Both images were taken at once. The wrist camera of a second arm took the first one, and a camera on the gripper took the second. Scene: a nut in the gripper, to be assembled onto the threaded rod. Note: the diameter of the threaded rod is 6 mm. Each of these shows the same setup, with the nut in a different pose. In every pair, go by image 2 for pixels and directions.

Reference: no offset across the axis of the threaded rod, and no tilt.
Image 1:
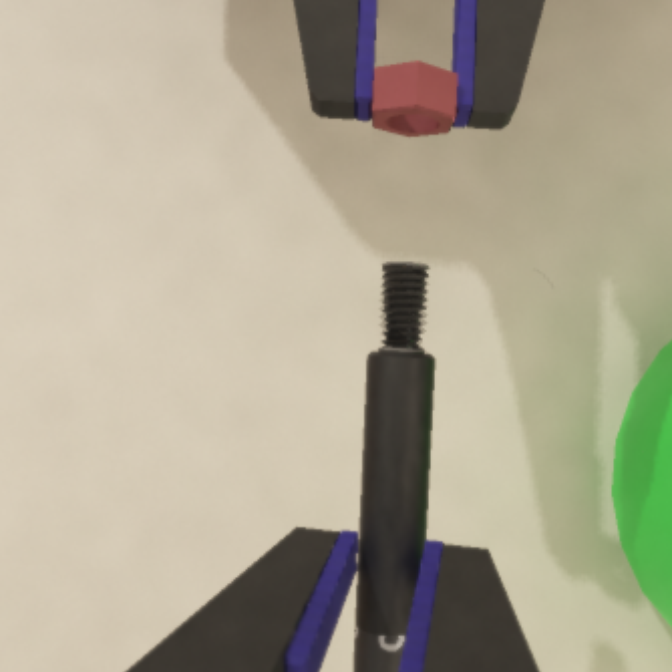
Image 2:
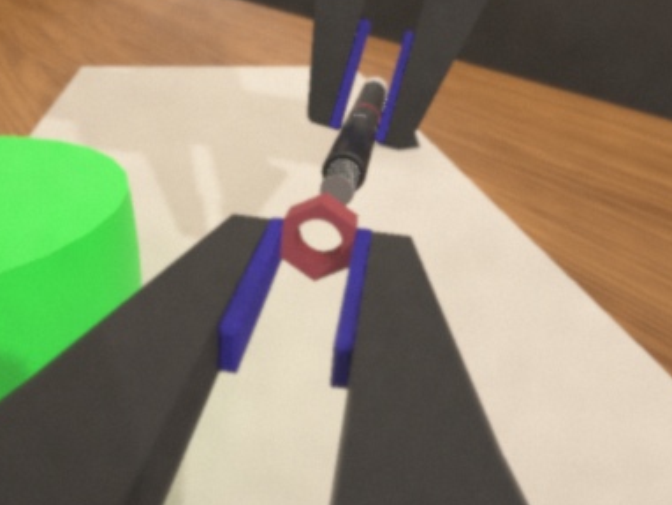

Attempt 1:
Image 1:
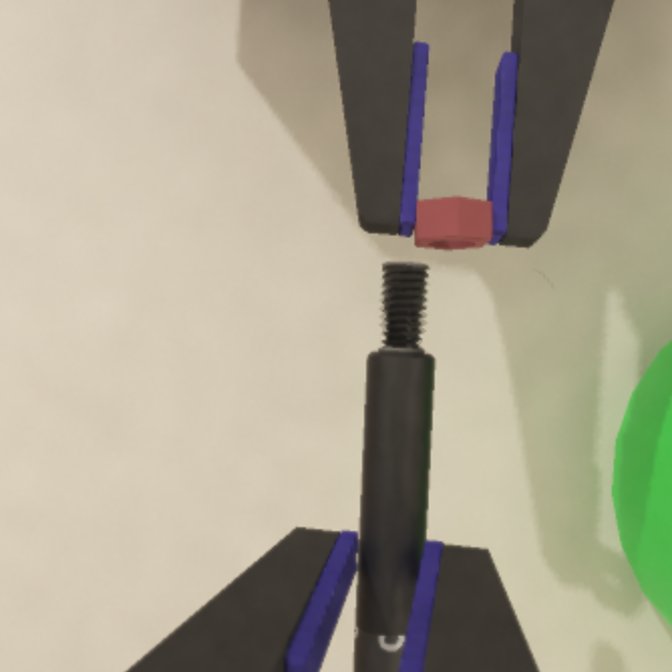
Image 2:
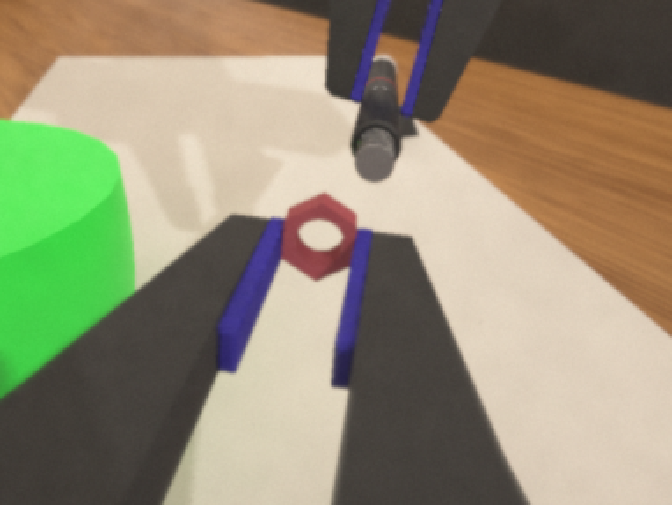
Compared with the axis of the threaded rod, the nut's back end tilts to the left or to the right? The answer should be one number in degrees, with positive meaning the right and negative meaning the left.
3

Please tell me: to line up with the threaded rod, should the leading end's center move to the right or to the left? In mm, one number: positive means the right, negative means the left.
5.6

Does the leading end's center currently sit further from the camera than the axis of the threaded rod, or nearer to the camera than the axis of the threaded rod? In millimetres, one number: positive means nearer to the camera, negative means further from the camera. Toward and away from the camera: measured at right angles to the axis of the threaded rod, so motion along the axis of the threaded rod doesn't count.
-9.6

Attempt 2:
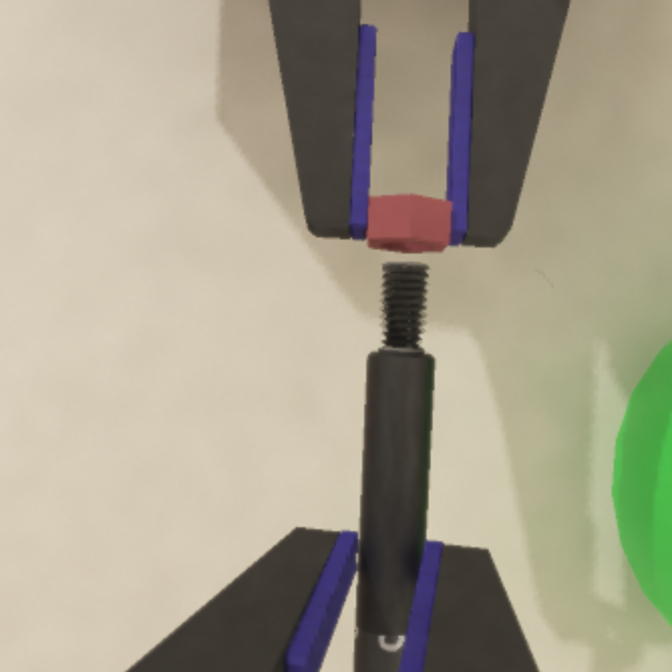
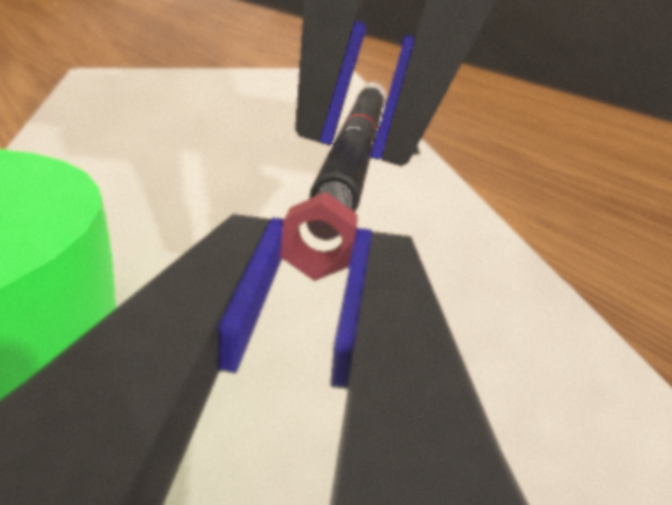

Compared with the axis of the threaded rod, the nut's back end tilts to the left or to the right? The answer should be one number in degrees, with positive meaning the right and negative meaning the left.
0

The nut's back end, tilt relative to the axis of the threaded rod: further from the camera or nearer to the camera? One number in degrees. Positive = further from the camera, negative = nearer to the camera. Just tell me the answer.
0

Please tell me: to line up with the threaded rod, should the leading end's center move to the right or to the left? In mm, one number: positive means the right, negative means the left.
0.0

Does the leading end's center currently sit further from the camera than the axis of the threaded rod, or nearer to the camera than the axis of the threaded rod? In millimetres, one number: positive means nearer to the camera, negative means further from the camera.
-0.2

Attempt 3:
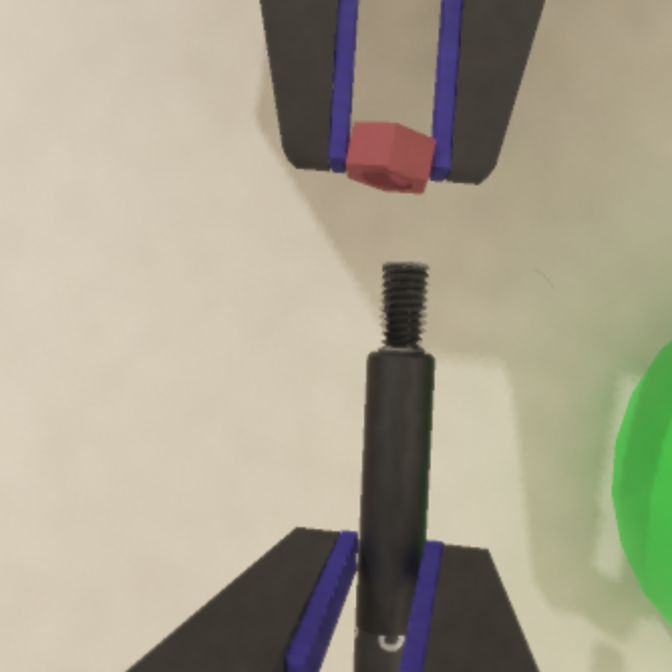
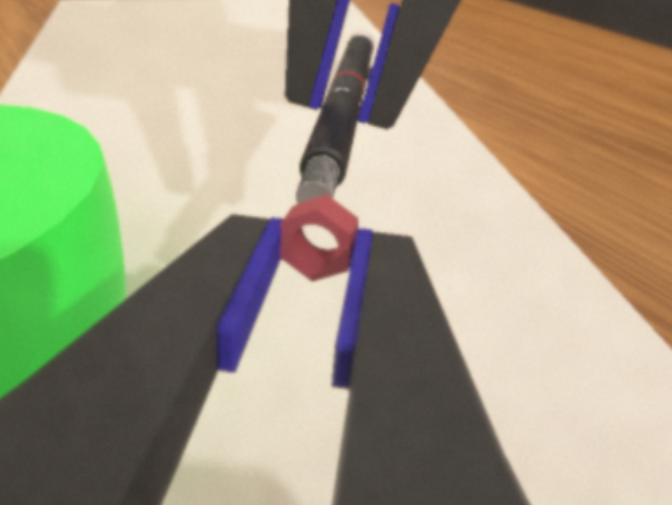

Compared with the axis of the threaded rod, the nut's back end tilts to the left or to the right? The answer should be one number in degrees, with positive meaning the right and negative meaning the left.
-8

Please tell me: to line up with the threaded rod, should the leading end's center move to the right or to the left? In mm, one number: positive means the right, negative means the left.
-2.7

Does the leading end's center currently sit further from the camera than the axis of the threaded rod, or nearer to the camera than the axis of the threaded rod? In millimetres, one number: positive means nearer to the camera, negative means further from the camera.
1.0
